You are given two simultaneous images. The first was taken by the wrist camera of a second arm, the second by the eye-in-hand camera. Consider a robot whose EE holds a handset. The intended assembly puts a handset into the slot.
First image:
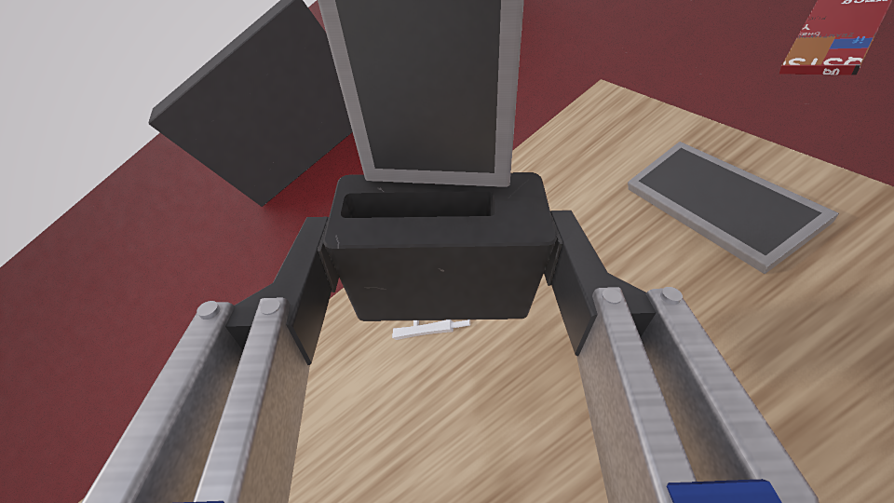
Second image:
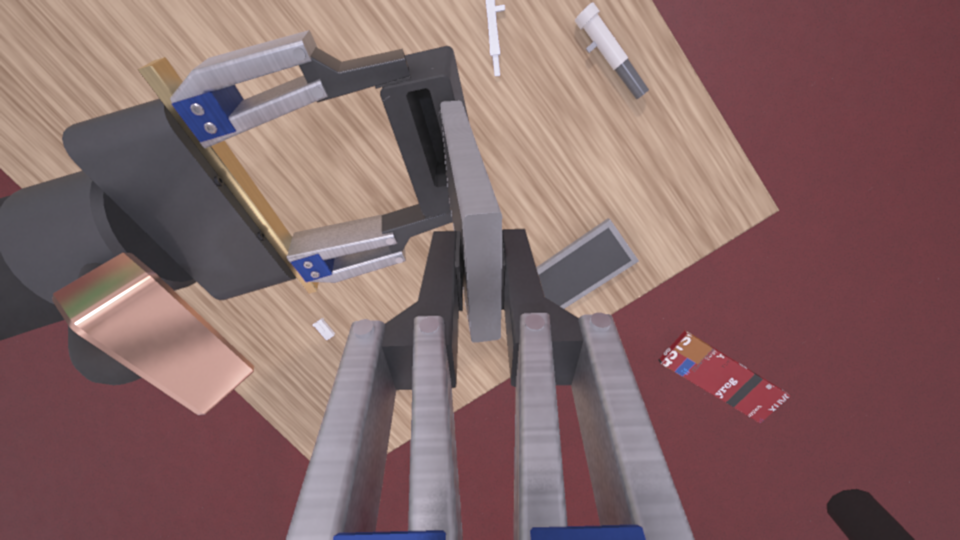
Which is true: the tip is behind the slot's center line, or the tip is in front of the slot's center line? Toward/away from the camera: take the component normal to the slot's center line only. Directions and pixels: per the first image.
Behind
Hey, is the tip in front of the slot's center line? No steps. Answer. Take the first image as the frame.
No
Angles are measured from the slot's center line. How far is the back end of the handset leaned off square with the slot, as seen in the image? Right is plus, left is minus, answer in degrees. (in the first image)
-3°
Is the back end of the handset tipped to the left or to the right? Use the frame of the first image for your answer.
left
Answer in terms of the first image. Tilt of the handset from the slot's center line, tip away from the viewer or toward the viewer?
Toward
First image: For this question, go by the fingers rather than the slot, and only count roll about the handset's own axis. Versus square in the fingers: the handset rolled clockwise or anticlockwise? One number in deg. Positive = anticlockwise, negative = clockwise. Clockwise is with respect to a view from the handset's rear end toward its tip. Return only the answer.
0
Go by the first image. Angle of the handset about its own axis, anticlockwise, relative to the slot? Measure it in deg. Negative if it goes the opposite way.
-10
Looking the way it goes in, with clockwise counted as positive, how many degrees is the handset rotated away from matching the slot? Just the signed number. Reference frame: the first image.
+10
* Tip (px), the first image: (437,175)
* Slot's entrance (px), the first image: (418,204)
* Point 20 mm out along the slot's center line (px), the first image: (413,153)
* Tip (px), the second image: (454,153)
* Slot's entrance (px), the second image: (432,142)
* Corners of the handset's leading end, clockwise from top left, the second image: (440,101), (462,100), (467,196), (448,198)
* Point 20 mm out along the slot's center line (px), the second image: (429,161)
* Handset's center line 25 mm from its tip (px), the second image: (459,175)
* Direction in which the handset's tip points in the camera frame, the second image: [-0.14, -0.62, 0.77]
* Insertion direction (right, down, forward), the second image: [-0.02, -0.68, 0.73]
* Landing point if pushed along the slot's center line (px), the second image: (455,150)
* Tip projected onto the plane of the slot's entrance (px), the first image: (437,183)
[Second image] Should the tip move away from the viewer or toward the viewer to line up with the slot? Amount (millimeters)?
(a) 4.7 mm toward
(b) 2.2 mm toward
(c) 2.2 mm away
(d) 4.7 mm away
b
